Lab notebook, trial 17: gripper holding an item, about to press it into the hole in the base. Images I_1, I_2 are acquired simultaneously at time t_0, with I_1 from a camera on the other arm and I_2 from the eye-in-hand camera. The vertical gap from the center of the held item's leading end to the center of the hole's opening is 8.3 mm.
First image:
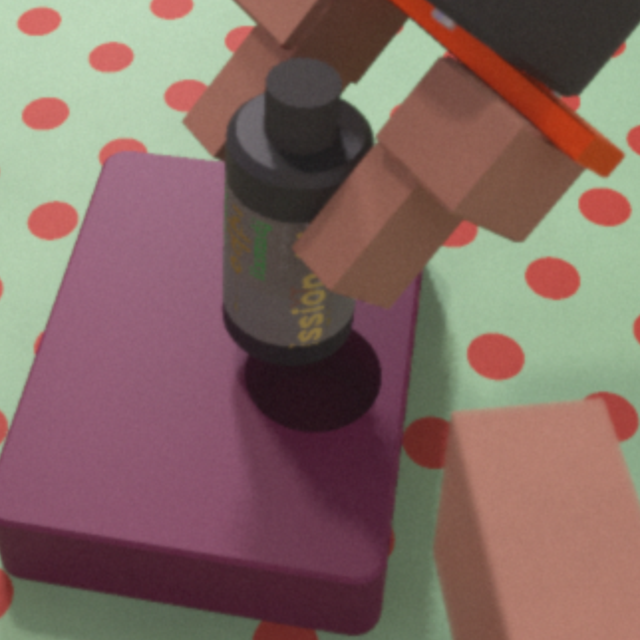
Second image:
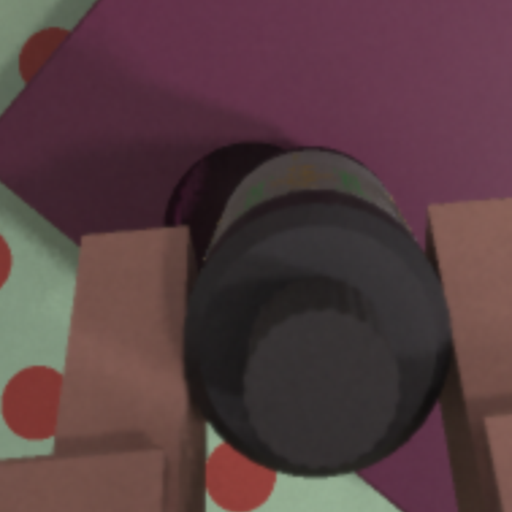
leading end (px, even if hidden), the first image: [287, 318]
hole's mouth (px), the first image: [313, 373]
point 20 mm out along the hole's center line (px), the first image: [313, 318]
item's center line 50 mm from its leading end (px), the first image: [298, 156]
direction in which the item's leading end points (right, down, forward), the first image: [-0.01, 0.75, 0.66]
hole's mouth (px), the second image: [250, 229]
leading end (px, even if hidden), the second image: [309, 232]
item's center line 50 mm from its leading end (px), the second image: [316, 324]
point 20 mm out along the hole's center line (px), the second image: [242, 247]
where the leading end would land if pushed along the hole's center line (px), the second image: [309, 225]
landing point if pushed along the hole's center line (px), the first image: [287, 340]

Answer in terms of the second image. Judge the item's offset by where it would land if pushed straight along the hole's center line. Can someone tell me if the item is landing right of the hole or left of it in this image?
It's landing right of it.

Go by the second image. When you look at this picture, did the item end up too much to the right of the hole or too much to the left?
right

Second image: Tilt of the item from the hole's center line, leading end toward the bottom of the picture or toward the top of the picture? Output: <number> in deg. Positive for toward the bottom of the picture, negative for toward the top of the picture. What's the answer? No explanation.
-3.8

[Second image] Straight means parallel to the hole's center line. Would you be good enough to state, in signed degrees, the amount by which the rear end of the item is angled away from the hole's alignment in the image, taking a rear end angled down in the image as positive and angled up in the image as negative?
+3.8°

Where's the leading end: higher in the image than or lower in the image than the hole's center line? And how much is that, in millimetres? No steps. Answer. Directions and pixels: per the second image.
higher, 0.7 mm
